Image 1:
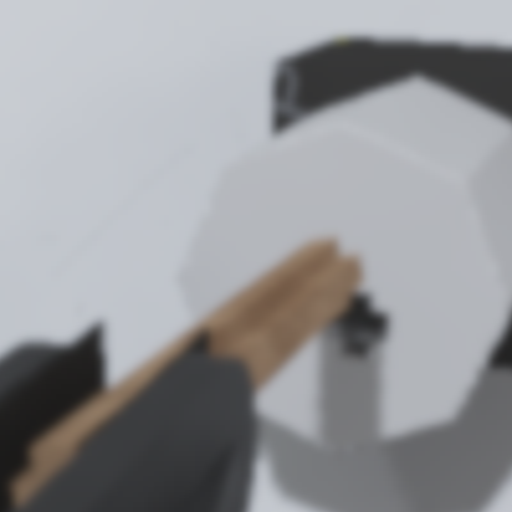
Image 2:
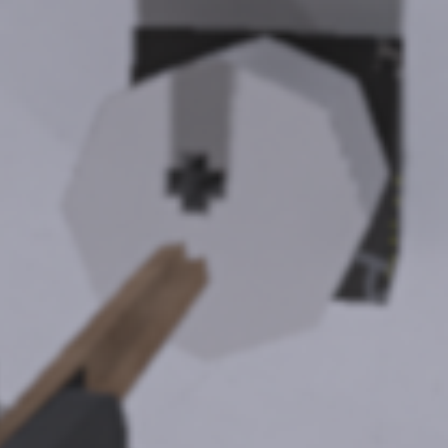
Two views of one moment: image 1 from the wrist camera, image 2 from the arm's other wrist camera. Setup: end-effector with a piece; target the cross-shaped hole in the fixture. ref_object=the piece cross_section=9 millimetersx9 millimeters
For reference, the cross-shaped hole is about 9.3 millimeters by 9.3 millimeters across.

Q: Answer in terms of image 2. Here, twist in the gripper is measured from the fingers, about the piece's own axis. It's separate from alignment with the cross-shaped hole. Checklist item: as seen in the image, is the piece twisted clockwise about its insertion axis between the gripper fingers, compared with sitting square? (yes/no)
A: No

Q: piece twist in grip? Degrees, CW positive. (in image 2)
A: -12°

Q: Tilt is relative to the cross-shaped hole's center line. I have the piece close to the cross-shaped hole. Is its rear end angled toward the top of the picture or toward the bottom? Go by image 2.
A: Bottom

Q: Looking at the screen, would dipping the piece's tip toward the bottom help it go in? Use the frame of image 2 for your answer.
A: Yes

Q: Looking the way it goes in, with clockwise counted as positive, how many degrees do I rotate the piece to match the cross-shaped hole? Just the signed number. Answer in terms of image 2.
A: +12

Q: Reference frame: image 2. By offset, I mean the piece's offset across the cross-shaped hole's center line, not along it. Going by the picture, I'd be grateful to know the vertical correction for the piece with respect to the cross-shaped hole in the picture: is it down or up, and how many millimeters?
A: Up, 11 mm

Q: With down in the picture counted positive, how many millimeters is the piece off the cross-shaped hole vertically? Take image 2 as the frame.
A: 11 mm
